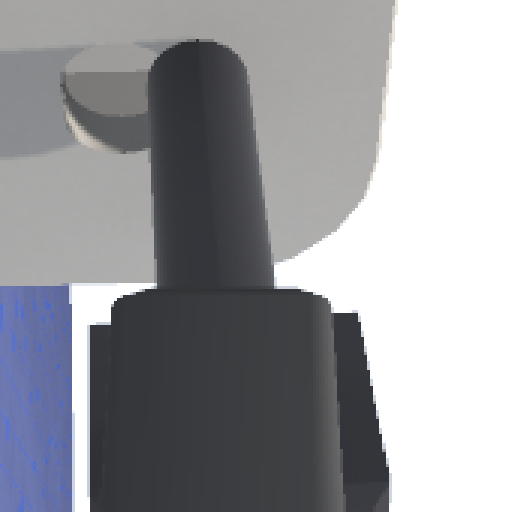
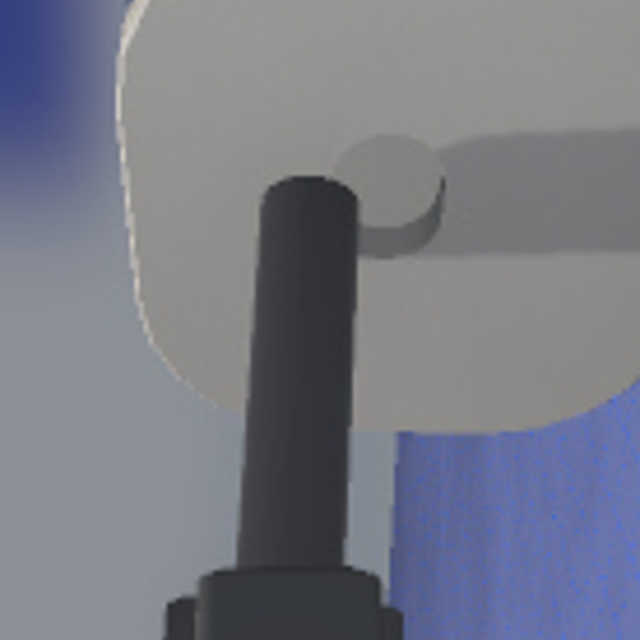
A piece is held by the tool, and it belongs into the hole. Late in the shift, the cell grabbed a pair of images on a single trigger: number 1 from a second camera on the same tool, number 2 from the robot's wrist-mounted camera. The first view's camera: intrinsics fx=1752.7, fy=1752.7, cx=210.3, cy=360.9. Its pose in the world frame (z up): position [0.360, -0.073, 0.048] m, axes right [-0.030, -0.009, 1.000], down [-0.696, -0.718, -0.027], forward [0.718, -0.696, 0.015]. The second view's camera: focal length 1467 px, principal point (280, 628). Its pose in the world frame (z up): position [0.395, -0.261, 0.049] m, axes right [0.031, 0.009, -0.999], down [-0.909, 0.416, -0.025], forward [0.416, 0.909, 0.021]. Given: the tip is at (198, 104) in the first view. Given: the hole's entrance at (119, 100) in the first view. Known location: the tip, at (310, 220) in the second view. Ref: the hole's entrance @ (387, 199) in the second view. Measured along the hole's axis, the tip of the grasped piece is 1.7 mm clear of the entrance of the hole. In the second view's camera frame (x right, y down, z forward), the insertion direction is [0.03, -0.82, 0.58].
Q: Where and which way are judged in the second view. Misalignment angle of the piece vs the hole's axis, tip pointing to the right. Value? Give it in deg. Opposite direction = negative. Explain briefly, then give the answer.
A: Tip at (310, 220)
30 mm back along its center line: (292, 535)
If it were straight, that would be at (302, 482)
The difference has a component of 11.7 px to the left
At about 12.91 px/mm, that's 11.7 / 12.91 = 0.9 mm
Its tail end leans asin(0.9 / 30) = 2° that way, so its tip points to the right
Answer: +2
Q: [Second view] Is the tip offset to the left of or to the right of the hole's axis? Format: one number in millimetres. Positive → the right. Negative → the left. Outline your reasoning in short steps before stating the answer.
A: Tip at (310, 220), hole at (387, 199)
Gap along the axis ≈ 1.7 mm
Pushed straight in, it lands at (310, 207)
Its miss has a component of 76.6 px to the left
Scale that way ≈ 11.48 px/mm
Offset = 76.6 / 11.48 = 6.7 mm
Answer: -6.7
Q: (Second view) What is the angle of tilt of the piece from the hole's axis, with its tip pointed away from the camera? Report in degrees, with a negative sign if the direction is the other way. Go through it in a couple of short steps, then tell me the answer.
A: If it were straight, the piece would be seen about 39° from end-on
It's seen about 54° from end-on
Its tail end leans 54 - 39 = 15° further from the camera, so its tip points nearer to the camera
Answer: -15
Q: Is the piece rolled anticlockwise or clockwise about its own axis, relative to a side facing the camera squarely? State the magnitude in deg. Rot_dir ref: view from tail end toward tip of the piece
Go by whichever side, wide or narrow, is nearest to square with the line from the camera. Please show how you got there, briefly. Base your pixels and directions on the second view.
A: Across its tip, its midline runs from (261, 218) to (359, 222)
Square to the camera, that would run from (261, 217) to (359, 223)
So it's rolled about 2° anticlockwise
Answer: Anticlockwise, 2 deg
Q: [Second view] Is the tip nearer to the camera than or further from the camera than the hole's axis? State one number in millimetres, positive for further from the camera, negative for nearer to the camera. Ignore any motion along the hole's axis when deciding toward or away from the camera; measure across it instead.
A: +0.9
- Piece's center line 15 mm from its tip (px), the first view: (207, 206)
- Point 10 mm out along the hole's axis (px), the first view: (119, 189)
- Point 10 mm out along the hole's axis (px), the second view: (388, 277)
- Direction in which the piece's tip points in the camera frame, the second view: [0.05, -0.94, 0.35]
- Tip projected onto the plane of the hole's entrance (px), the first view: (197, 89)
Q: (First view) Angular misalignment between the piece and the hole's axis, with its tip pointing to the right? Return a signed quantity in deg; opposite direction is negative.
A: -1
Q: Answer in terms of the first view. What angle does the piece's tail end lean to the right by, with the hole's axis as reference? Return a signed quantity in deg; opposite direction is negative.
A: +1
